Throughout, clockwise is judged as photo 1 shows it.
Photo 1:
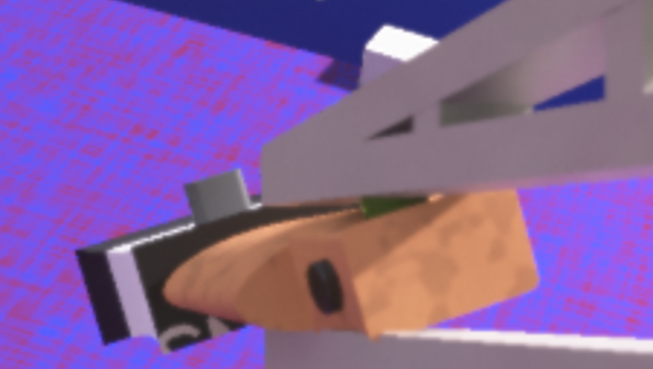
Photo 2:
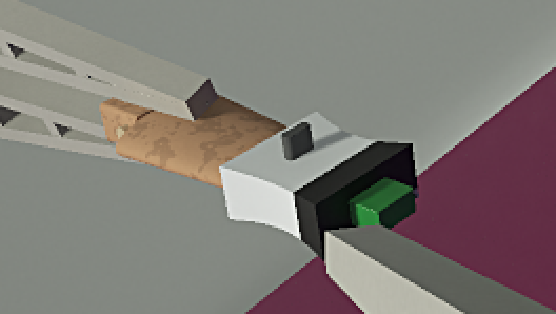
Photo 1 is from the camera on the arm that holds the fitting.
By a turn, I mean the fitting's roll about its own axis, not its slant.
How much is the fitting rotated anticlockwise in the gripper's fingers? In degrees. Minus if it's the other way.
+16
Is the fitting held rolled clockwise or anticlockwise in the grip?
Anticlockwise
